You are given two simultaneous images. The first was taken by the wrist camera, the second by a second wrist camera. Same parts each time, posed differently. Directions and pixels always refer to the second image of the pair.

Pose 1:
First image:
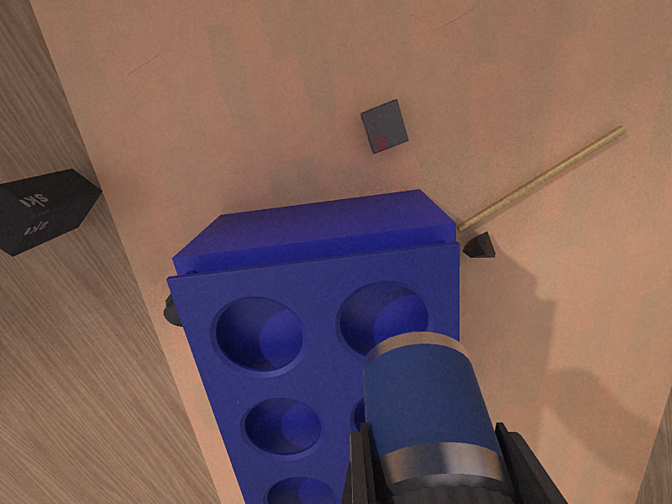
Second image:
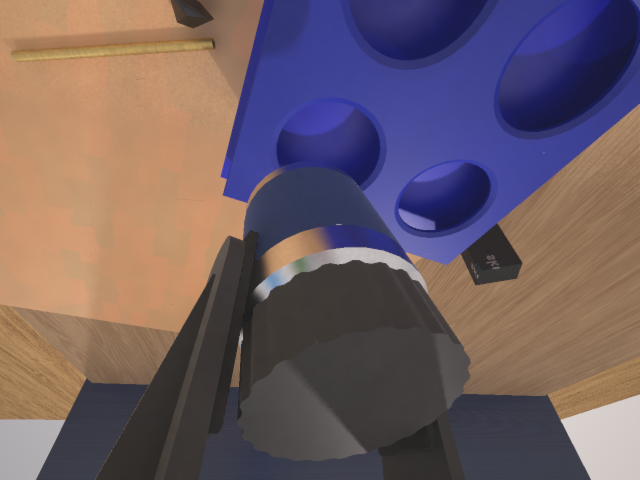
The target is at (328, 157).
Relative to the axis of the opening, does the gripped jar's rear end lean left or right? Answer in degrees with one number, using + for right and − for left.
9

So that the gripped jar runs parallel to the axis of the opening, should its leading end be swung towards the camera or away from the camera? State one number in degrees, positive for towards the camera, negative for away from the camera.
13

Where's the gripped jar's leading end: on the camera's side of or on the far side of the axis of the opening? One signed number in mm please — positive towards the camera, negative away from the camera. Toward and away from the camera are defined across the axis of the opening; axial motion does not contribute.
-1.4

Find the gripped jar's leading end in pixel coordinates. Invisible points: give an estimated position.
(306, 216)

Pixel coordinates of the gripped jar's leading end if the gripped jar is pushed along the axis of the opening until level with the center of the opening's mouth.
(306, 161)

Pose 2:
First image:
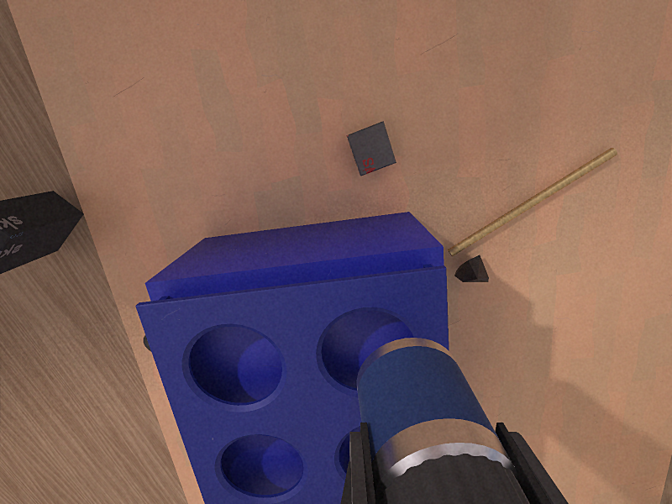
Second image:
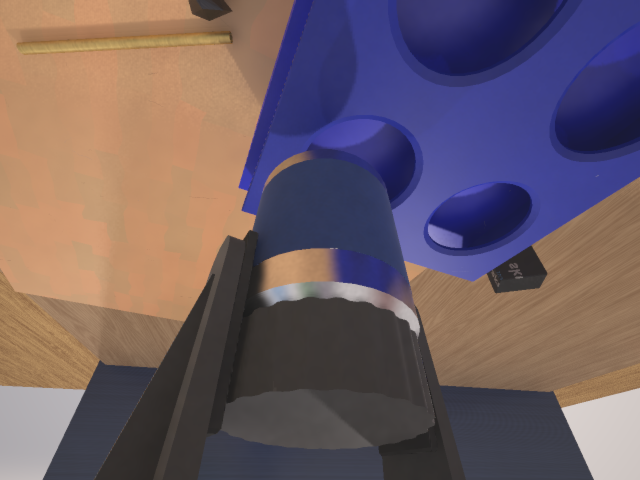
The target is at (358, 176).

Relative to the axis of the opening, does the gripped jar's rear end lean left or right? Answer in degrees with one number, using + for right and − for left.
0

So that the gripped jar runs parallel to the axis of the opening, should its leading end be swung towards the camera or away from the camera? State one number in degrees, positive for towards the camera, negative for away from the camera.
5

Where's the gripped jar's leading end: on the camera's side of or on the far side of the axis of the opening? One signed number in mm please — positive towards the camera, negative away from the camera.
4.7

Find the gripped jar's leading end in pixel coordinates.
(324, 202)

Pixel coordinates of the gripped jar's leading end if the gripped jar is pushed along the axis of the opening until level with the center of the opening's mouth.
(324, 166)

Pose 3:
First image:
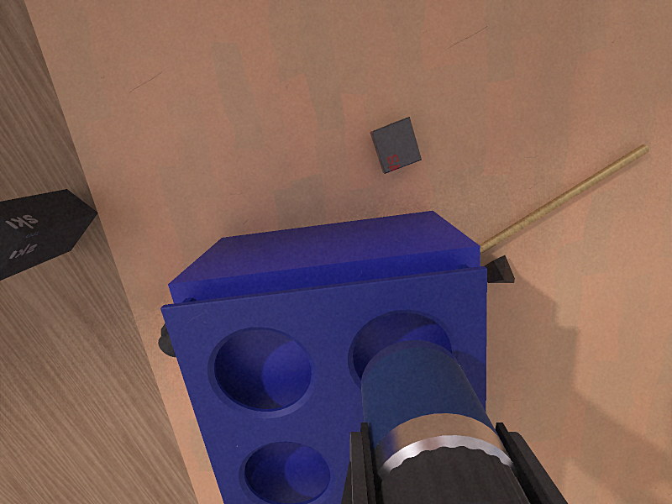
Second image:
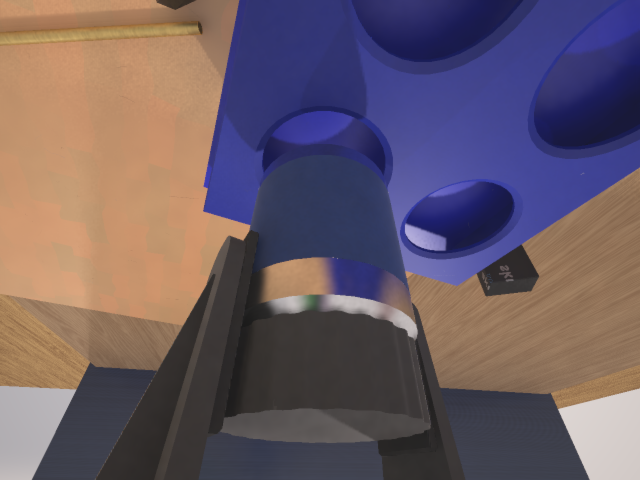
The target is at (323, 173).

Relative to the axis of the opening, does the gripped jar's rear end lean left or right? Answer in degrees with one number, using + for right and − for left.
0

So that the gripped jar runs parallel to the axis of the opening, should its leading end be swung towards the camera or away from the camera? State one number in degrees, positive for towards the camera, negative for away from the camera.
0

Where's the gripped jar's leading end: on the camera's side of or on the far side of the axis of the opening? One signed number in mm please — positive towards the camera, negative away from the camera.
1.0

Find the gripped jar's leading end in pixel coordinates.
(323, 195)

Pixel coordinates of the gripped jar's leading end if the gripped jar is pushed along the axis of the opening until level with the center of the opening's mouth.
(323, 171)

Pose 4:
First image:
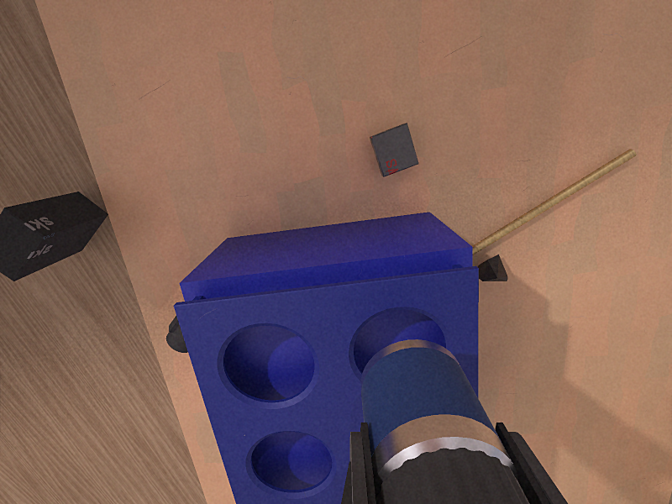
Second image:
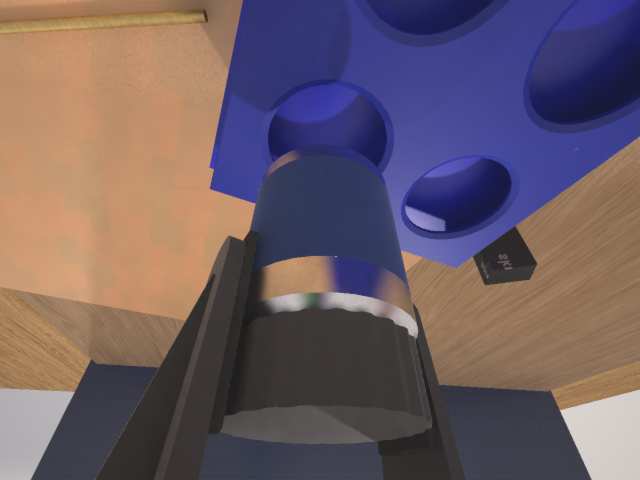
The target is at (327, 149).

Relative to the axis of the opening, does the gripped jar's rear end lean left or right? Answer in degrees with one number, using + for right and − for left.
0

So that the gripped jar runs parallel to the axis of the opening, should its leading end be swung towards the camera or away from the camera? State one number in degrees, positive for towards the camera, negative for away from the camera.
0

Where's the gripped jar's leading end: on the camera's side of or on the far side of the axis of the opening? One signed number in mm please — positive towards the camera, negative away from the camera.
-2.4

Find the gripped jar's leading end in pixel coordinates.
(322, 196)

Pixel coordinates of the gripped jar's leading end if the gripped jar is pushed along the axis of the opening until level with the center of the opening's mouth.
(323, 156)

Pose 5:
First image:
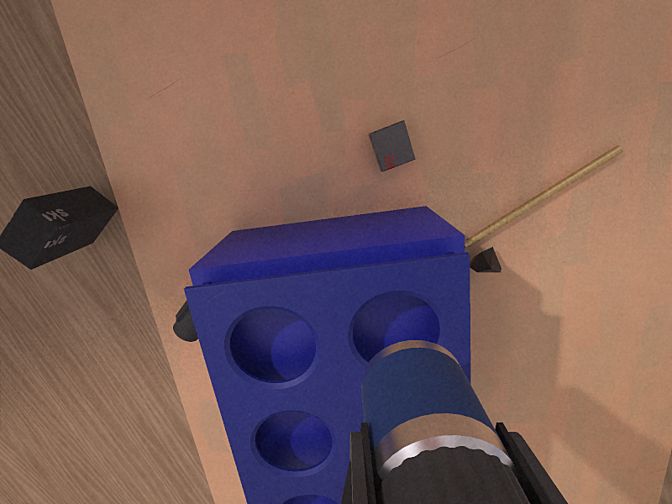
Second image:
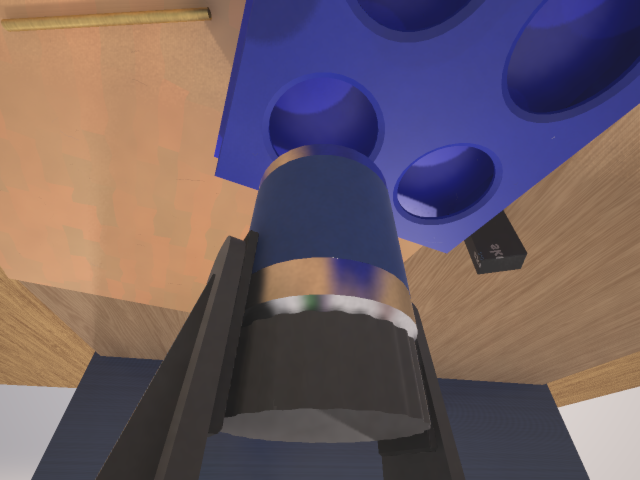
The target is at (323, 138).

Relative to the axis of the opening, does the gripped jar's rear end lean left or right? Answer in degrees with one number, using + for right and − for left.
0

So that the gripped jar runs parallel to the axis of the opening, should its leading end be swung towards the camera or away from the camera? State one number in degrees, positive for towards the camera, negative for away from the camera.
0

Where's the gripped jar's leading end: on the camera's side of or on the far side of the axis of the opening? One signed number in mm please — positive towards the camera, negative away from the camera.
0.0

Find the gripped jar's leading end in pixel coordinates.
(323, 195)

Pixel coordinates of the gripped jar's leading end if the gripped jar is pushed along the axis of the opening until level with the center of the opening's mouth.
(323, 138)

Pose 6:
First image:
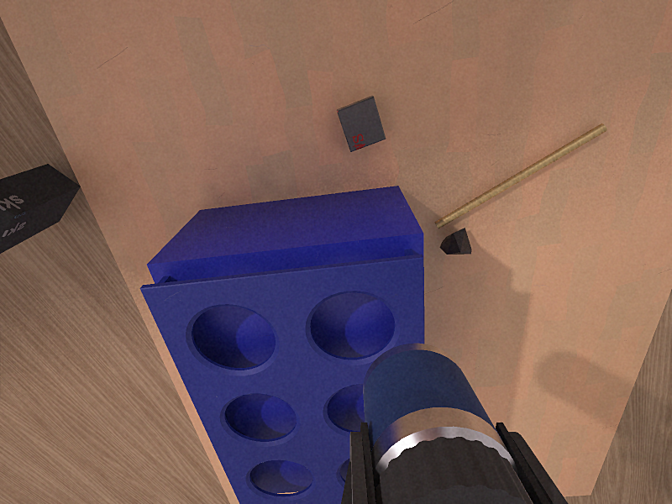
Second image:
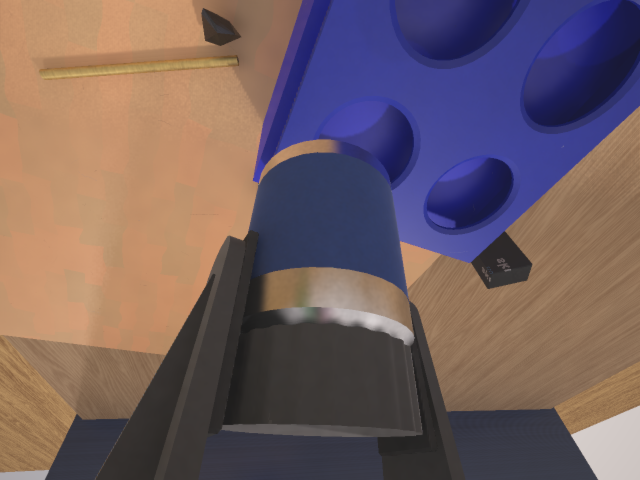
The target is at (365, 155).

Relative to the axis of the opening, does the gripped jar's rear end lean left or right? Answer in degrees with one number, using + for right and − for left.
-10

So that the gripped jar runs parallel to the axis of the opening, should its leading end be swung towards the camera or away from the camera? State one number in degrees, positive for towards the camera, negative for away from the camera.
-10

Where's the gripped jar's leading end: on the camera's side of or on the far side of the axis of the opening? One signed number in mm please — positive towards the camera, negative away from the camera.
12.3

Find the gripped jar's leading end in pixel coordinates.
(324, 189)

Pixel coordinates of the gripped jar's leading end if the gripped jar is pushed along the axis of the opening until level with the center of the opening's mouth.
(316, 138)
